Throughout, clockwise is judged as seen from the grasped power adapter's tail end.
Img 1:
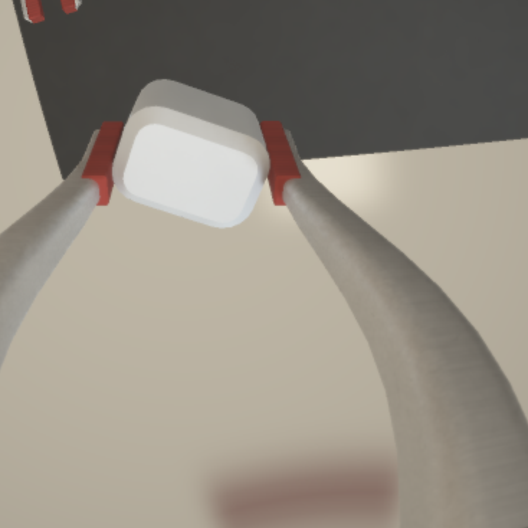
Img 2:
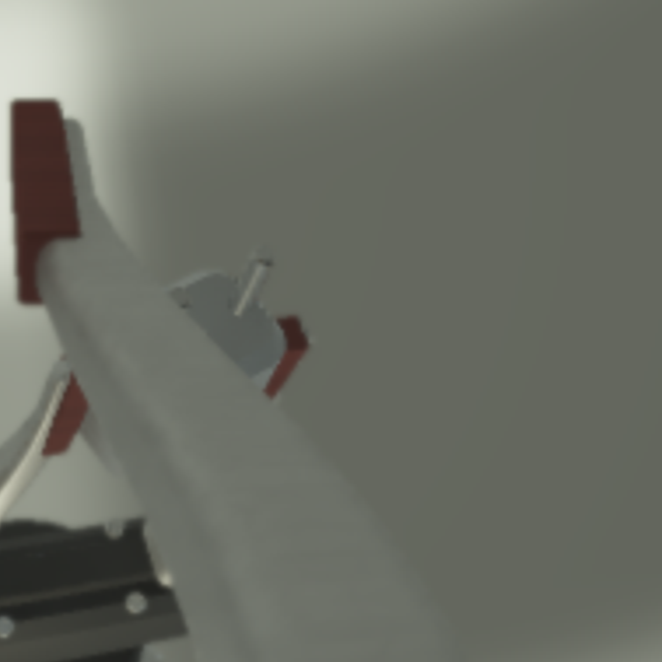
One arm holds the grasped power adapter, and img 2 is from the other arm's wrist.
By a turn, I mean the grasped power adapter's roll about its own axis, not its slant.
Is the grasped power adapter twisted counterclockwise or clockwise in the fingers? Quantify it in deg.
Clockwise, 19 deg
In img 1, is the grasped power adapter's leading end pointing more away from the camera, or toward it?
Away
